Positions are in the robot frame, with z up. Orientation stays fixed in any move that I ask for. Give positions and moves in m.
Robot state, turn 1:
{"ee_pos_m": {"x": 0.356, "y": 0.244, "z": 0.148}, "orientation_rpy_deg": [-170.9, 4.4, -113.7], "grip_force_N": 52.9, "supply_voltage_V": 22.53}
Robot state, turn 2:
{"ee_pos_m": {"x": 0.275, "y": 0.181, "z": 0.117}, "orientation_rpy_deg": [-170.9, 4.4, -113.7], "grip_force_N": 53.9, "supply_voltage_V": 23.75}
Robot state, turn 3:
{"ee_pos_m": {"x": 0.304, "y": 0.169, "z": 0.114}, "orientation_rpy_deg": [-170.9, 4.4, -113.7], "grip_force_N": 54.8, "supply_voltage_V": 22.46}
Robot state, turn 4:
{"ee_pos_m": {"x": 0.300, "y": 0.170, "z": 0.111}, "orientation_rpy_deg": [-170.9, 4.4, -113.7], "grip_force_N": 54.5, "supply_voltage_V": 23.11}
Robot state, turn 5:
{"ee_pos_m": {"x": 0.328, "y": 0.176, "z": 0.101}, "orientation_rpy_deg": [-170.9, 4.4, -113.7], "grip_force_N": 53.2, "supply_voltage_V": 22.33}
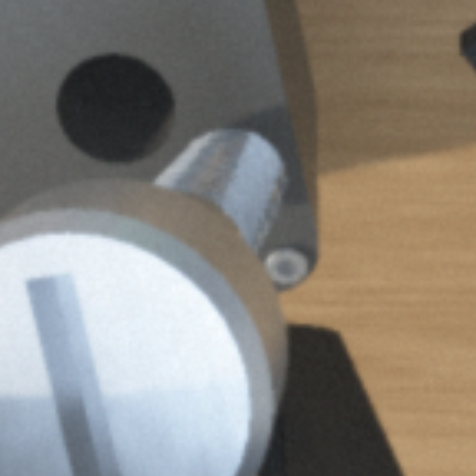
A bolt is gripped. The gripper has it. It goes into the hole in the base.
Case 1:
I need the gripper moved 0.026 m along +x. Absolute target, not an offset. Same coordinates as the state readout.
{"x": 0.354, "y": 0.176, "z": 0.101}
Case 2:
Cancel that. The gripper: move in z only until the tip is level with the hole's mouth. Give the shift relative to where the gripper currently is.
{"x": 0.000, "y": 0.000, "z": -0.004}
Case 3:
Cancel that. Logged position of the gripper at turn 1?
{"x": 0.356, "y": 0.244, "z": 0.148}
